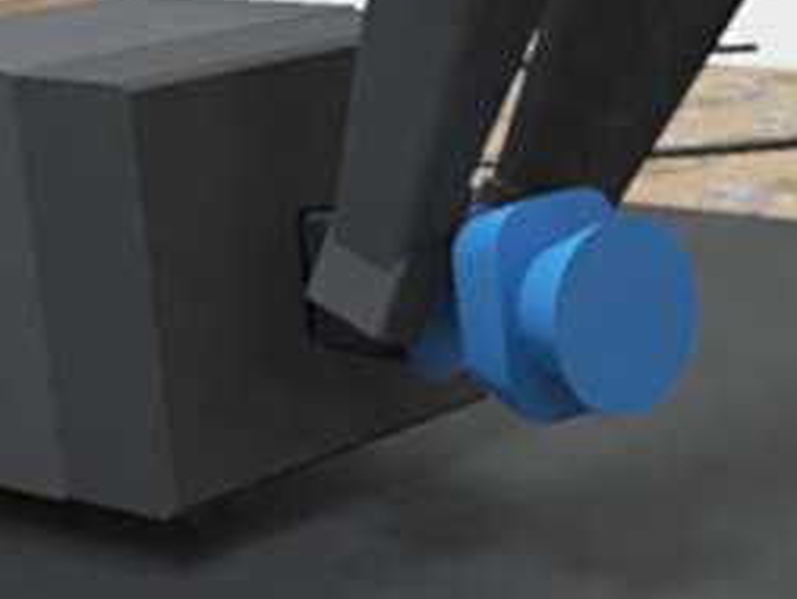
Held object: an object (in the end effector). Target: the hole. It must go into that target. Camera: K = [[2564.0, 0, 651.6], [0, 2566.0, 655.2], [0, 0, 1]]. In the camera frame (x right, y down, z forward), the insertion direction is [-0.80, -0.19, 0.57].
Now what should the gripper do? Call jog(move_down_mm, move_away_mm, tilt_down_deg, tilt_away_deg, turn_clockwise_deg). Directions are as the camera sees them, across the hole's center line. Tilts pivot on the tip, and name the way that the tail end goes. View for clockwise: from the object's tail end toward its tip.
jog(-0.2, -0.1, 0, 11, 0)
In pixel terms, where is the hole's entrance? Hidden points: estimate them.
[331, 272]
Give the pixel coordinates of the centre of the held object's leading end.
[340, 275]
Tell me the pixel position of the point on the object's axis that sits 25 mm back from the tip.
[426, 287]
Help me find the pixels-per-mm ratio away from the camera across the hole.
4.0
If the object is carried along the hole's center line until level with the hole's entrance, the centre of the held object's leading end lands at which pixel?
[331, 273]
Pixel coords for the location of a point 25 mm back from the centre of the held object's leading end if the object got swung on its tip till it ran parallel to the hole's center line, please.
[447, 290]
